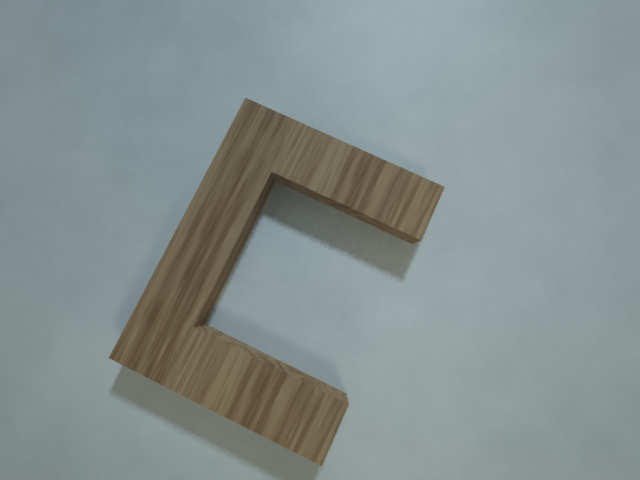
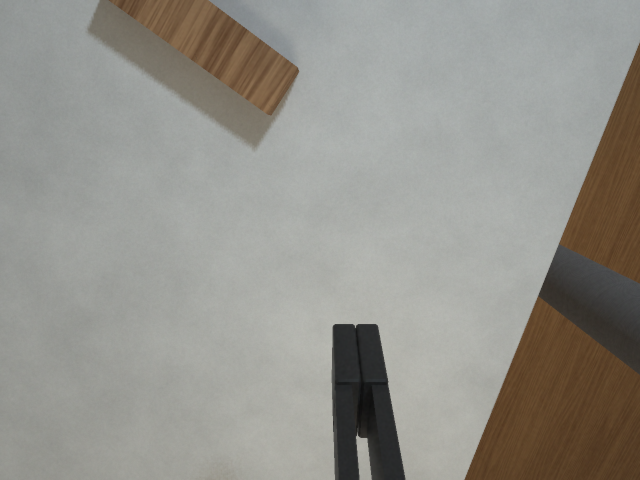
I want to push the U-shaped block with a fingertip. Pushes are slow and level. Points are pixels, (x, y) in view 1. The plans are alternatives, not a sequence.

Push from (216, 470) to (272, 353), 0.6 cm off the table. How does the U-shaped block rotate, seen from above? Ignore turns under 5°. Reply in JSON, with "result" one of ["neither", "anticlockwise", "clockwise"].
{"result": "anticlockwise"}

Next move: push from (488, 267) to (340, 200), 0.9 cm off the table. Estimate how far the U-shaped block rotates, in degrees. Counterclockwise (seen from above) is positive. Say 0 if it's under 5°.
22

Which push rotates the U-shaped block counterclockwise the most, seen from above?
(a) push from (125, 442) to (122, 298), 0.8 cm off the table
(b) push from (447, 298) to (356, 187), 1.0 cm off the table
(b)
